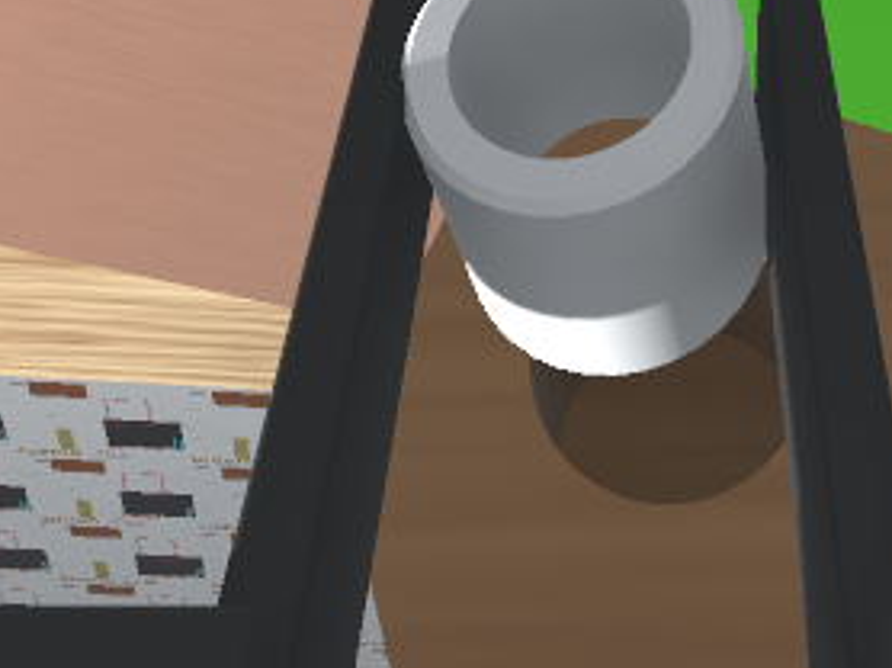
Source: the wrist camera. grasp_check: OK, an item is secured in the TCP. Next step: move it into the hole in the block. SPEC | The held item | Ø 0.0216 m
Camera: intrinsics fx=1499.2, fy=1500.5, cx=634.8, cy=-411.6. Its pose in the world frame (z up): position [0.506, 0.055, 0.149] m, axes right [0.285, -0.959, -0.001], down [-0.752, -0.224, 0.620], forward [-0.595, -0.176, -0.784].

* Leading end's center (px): [618, 216]
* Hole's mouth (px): [669, 349]
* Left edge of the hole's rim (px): [529, 376]
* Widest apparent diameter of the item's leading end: 313 px
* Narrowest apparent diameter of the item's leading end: 283 px
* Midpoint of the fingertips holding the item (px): [598, 39]
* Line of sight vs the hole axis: 25°
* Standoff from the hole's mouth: 26.5 mm
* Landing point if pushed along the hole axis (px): [647, 387]
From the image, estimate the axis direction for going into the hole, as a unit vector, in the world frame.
[-0.93, -0.36, 0.00]
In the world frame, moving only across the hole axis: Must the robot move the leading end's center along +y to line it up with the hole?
No
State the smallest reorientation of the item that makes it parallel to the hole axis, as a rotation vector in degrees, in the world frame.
[0, 0, -4]
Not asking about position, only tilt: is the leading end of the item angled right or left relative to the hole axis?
Right
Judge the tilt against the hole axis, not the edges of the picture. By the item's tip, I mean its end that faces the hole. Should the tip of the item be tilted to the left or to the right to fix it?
The tip should be tilted to the left.
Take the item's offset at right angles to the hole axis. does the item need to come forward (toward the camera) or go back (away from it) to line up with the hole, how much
back, 2.6 mm
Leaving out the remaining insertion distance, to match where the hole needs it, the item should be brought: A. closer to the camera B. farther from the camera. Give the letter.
B
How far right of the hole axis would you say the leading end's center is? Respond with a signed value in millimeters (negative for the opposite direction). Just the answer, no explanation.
-2.3
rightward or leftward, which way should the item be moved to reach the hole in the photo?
rightward
